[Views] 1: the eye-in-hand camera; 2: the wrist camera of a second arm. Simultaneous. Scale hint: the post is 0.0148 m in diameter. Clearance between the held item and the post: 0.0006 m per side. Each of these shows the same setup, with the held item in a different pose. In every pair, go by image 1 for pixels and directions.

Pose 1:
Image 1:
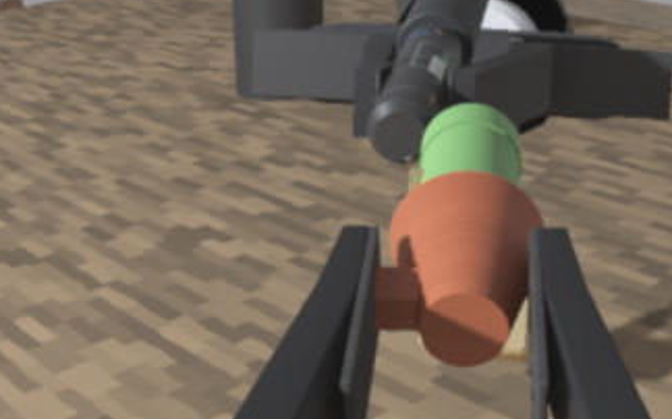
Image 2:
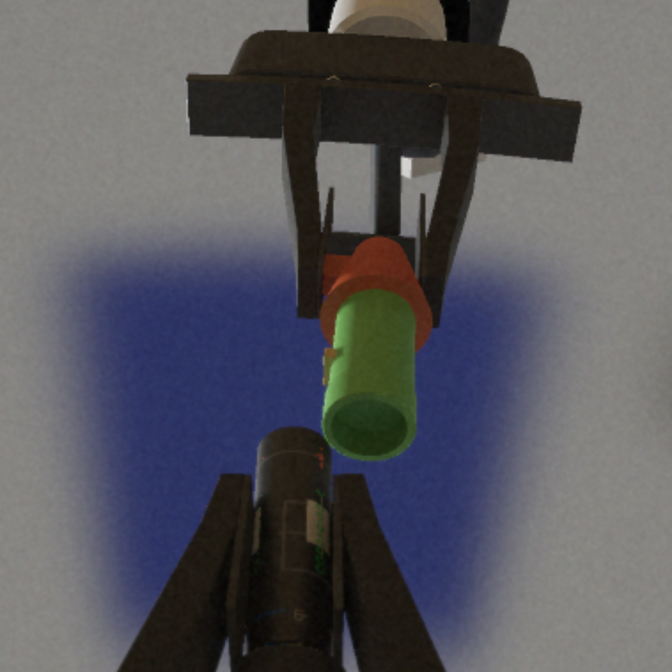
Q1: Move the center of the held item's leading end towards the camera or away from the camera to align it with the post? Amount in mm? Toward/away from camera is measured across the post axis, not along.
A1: Away, 5.0 mm

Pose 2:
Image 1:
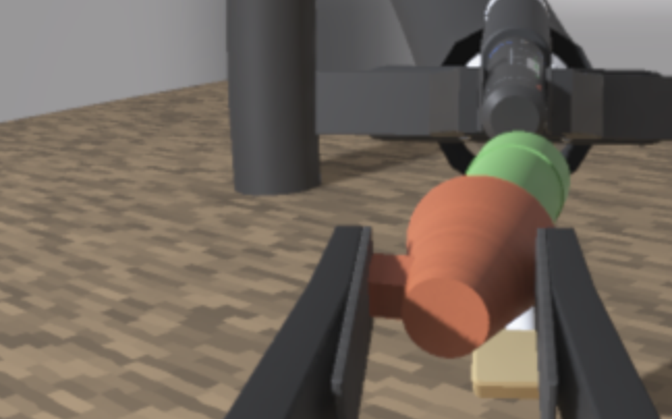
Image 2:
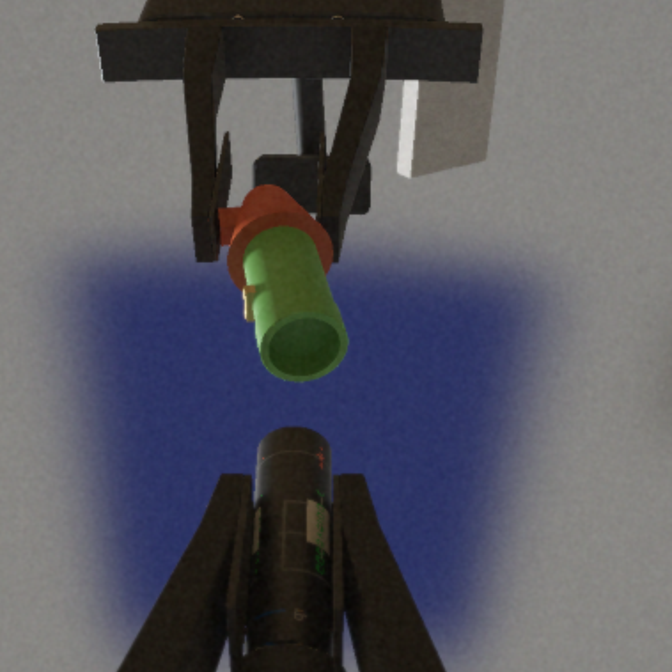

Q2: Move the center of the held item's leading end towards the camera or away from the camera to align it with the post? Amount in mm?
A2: Towards, 4.5 mm
